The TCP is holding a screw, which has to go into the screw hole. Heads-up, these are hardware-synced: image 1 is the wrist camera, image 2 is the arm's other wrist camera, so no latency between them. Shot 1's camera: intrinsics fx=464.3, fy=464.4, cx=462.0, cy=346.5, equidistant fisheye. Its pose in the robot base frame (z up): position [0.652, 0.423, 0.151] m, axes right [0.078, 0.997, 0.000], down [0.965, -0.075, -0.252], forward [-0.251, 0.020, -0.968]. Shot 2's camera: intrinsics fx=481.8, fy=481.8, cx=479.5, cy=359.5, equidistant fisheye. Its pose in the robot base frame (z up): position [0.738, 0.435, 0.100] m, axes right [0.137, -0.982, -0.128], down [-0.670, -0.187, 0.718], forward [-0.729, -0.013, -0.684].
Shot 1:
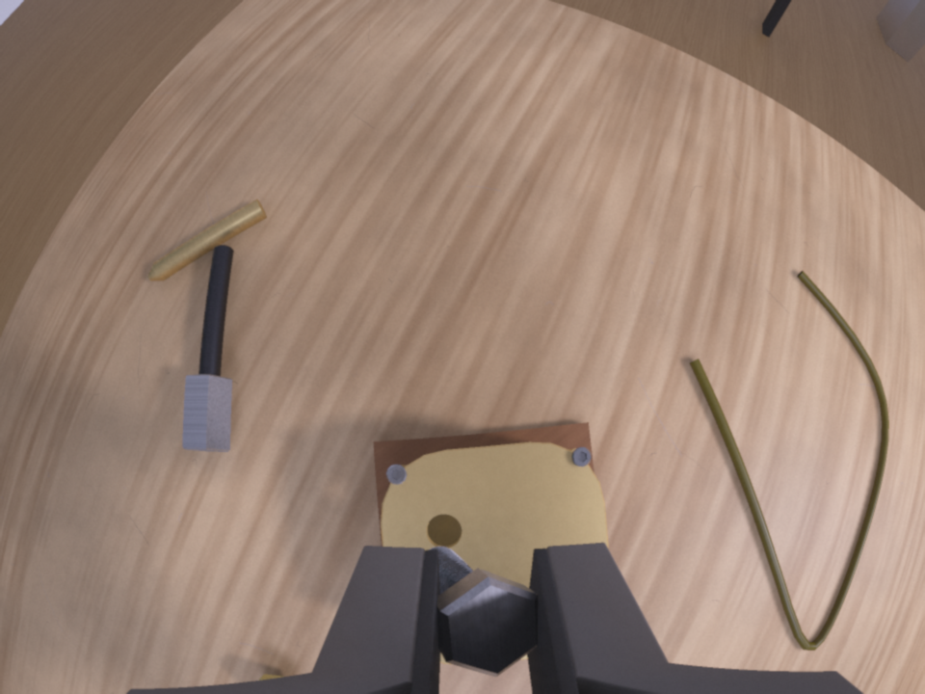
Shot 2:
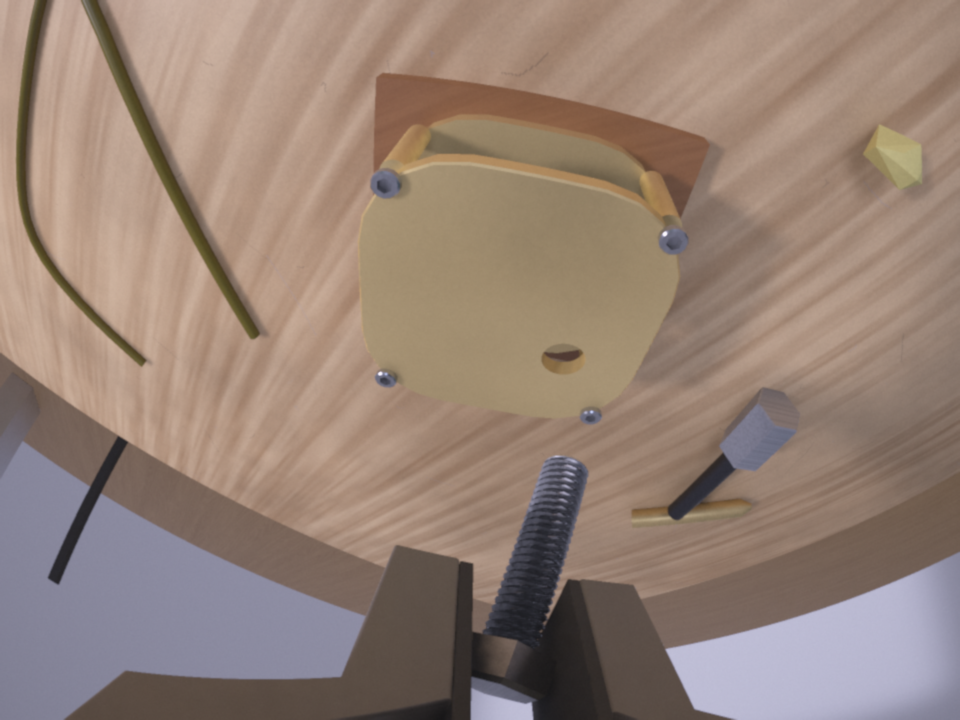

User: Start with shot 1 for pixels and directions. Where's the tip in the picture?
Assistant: [438, 564]
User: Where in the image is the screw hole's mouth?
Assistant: [444, 531]
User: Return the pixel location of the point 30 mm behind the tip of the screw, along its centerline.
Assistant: [478, 612]
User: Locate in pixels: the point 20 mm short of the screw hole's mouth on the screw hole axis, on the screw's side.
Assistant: [440, 544]
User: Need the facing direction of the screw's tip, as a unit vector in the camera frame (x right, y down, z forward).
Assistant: [-0.23, 0.22, 0.95]
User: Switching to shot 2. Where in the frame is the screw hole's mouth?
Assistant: [563, 359]
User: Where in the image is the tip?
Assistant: [565, 468]
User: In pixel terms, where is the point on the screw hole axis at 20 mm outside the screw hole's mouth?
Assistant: [561, 439]
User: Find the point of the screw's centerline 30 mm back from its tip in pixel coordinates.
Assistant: [510, 638]
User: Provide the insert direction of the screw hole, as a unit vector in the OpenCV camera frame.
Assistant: [0.13, -0.72, 0.68]
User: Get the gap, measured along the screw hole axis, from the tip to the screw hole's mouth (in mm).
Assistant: 27.8 mm
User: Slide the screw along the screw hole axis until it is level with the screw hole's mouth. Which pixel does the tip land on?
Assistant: [567, 350]
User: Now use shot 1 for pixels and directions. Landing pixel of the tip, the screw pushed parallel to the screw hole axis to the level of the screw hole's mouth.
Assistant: [444, 542]
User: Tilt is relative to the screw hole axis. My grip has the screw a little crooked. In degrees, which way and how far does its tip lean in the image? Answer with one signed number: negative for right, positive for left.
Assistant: 13.1°
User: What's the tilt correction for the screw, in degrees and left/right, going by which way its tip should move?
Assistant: 13.1° right
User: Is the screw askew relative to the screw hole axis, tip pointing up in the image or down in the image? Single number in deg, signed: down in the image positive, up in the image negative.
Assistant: -1.4
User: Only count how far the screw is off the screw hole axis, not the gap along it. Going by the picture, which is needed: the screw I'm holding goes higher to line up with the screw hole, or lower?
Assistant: higher
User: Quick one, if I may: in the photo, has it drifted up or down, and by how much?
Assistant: Down, 2.8 mm
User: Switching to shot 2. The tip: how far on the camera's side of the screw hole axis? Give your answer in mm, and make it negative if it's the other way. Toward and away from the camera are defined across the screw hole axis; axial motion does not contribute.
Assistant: 2.7
